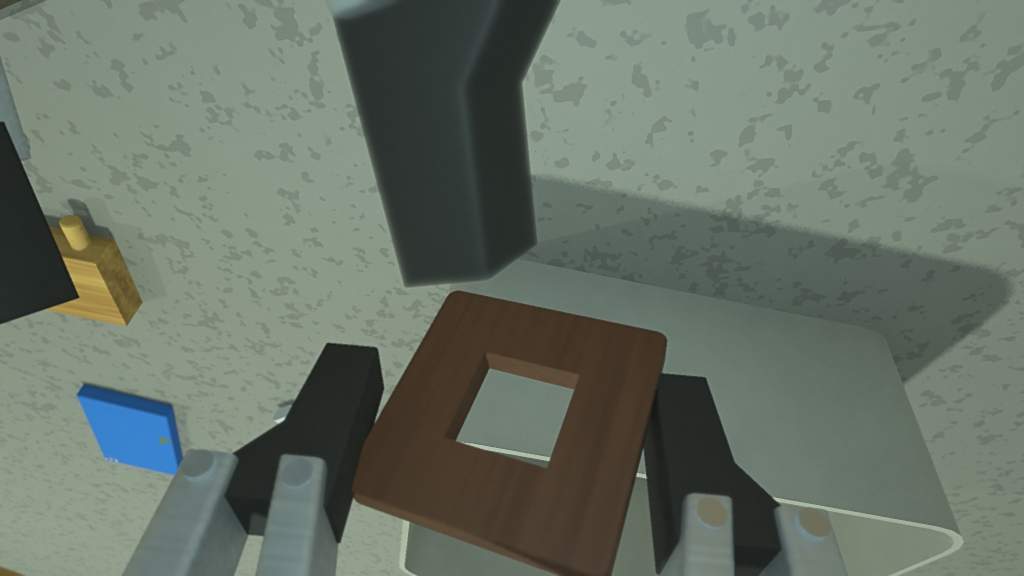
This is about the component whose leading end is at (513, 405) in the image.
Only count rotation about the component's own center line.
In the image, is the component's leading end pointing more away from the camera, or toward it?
Toward
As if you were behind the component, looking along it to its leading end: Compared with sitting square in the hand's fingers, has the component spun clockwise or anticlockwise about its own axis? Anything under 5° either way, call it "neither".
Anticlockwise
